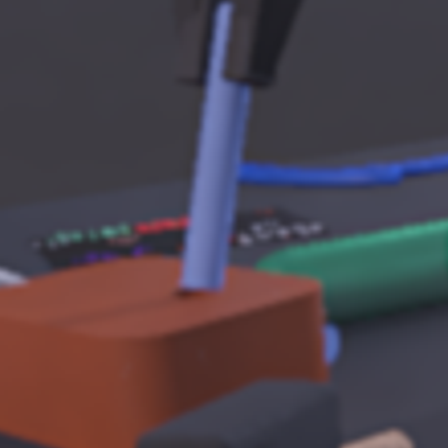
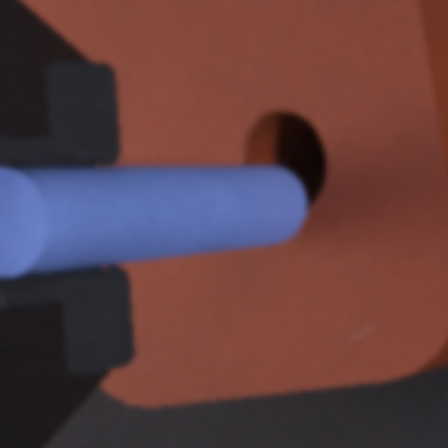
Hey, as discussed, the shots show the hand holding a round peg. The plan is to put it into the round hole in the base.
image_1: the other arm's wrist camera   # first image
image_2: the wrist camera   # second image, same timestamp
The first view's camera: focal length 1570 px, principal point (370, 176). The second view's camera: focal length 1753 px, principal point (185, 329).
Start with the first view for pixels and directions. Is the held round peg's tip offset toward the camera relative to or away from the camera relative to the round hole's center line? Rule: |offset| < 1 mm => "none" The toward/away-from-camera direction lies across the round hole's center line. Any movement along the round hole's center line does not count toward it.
Toward

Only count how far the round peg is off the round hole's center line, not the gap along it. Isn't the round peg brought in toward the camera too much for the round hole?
Yes

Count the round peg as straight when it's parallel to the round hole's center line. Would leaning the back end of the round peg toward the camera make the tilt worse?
No

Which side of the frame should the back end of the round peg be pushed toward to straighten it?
Left

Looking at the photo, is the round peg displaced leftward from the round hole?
No
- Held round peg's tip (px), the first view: (201, 287)
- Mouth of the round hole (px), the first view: (195, 290)
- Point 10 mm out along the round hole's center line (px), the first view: (191, 240)
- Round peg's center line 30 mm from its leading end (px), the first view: (222, 134)
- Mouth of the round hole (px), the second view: (282, 163)
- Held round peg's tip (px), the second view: (269, 205)
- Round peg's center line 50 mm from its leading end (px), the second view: (31, 221)
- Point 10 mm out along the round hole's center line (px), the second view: (220, 168)
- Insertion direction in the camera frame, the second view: [0.64, -0.12, 0.76]
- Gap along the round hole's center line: 1.3 mm
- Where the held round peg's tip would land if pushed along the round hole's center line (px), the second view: (276, 204)
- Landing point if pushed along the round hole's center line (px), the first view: (202, 294)

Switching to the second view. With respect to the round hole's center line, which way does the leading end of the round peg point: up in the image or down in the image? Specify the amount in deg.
Down, 1°

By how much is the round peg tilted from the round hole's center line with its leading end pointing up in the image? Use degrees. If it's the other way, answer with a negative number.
-1
